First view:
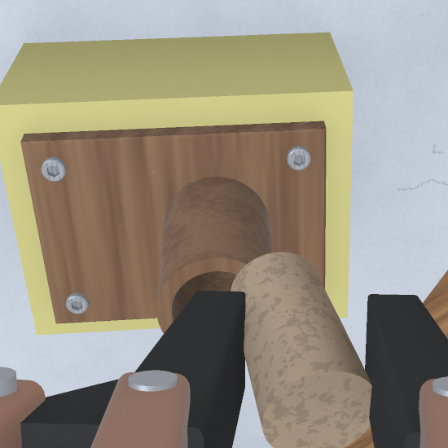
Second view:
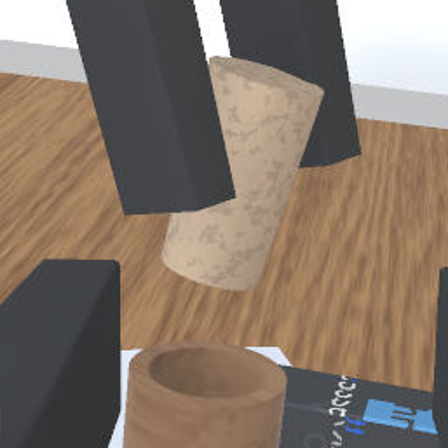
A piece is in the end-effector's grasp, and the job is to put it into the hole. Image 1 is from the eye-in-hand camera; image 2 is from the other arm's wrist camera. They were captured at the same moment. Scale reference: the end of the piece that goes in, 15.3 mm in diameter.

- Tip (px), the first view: (274, 288)
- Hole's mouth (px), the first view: (218, 311)
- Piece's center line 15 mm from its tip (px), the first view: (296, 350)
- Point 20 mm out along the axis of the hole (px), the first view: (220, 382)
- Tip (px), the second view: (209, 269)
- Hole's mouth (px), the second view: (207, 372)
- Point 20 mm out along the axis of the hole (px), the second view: (221, 232)
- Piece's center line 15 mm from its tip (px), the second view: (238, 170)
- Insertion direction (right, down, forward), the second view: [-0.10, 0.93, 0.36]
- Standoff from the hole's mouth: 9.6 mm
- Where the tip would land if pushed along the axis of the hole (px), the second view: (203, 332)
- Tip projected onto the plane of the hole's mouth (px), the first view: (271, 258)

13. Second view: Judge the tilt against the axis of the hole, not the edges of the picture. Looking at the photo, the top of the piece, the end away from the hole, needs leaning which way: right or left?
left

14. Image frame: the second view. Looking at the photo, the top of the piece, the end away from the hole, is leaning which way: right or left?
right

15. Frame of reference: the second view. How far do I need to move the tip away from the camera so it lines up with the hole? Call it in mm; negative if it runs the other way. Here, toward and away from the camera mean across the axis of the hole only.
-13.7

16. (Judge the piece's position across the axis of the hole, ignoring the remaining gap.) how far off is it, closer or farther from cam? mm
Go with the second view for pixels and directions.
farther, 13.7 mm

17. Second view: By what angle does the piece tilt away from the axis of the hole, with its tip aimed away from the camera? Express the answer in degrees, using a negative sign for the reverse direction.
-3
